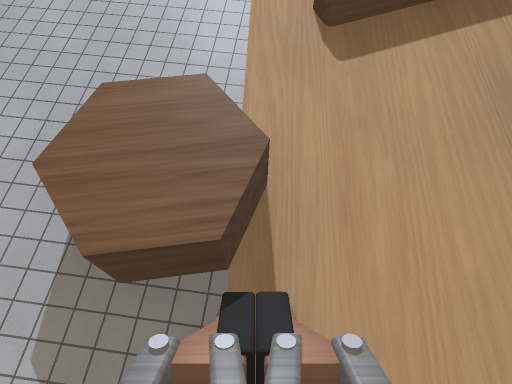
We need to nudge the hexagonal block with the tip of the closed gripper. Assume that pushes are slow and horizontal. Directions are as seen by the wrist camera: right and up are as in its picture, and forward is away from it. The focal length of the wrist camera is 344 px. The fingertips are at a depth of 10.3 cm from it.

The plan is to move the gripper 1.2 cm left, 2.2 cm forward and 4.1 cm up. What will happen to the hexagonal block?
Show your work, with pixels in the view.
The push goes from (255, 315) to (222, 179).
In the view, it goes mostly up.
The center of mass is at (164, 175). Projected to the push's height, it's at (168, 185).
The push's line passes right of the center of mass.
Pushing up, right of the center of mass, turns it counterclockwise.
Answer: It slides, and turns counterclockwise by about 25° (seen from above).

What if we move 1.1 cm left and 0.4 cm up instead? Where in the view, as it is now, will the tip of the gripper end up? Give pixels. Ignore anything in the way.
(220, 301)
